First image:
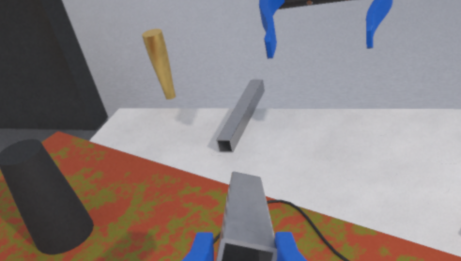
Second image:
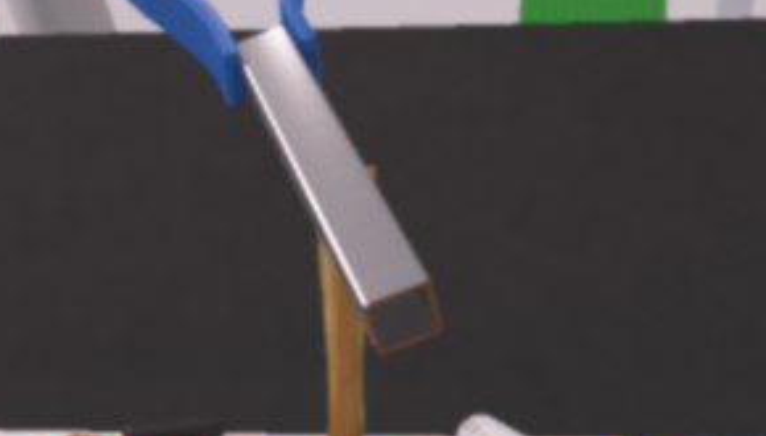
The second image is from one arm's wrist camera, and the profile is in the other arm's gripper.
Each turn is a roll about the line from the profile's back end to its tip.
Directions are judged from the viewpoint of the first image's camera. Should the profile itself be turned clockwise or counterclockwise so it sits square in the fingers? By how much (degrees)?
12 degrees counterclockwise
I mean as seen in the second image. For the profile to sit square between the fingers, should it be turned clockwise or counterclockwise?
Clockwise
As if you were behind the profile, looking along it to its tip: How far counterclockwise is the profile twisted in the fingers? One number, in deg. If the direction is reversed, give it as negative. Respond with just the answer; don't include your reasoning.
-12
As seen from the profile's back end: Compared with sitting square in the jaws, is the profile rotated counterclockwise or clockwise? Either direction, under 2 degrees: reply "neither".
Clockwise
